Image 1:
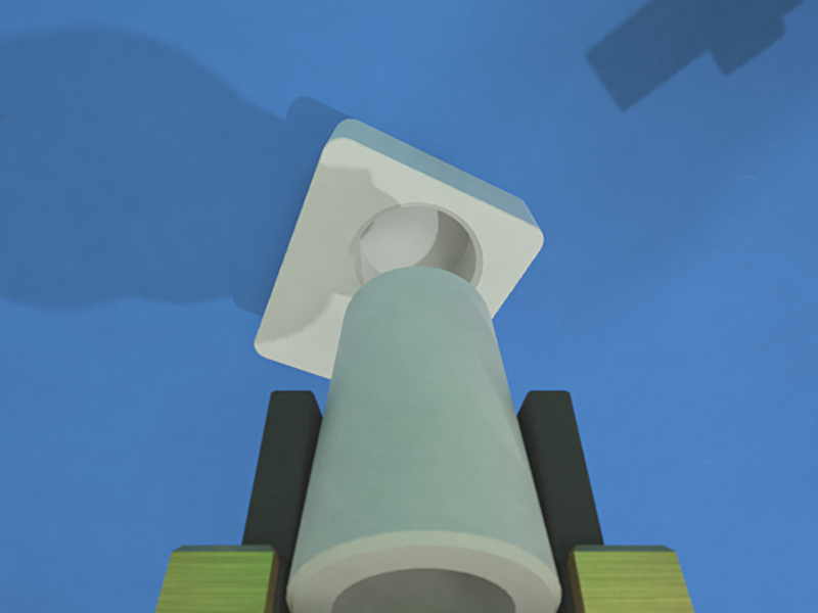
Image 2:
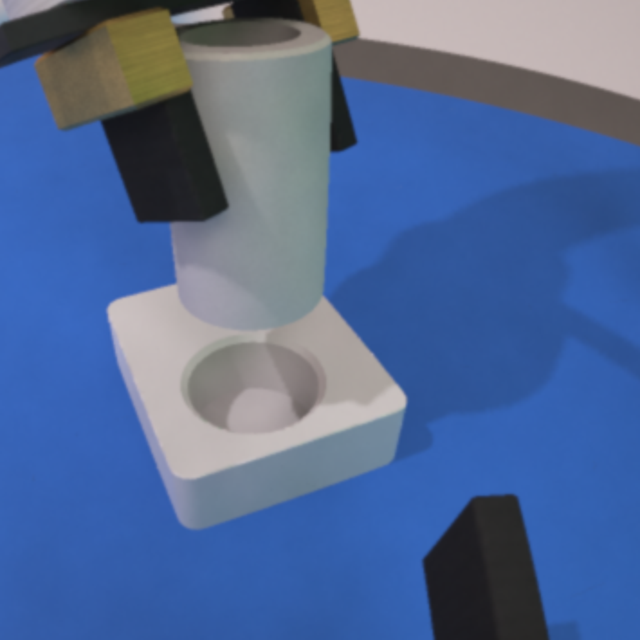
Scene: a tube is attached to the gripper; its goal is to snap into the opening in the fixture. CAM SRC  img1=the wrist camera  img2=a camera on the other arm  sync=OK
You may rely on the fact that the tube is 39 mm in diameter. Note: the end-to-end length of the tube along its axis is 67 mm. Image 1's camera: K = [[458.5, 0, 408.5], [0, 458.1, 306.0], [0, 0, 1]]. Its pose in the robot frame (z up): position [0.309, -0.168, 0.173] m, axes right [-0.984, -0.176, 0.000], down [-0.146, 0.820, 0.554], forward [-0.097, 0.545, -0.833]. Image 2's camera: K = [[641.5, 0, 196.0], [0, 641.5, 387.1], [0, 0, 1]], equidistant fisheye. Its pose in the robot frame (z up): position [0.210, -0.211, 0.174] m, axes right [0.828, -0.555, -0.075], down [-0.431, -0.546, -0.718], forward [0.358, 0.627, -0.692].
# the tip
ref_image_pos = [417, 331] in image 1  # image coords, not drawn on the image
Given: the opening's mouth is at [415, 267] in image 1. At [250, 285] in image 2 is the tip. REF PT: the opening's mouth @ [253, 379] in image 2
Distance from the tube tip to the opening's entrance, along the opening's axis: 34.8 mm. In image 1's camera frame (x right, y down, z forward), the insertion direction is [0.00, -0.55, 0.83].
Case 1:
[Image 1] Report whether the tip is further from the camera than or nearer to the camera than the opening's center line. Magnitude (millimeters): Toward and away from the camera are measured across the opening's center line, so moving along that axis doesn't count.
0 mm
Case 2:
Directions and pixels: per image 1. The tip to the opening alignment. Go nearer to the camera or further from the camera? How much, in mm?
0 mm
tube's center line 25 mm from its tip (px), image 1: [418, 399]
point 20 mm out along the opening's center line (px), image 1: [415, 300]
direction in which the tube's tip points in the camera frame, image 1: [0.00, -0.56, 0.83]
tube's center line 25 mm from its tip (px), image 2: [247, 201]
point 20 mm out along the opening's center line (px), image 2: [252, 328]
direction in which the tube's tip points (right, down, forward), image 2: [0.08, 0.72, 0.69]
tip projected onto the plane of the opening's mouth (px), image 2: [252, 379]
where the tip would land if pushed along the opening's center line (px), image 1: [415, 267]
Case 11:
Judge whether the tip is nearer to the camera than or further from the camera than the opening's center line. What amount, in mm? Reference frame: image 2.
0 mm
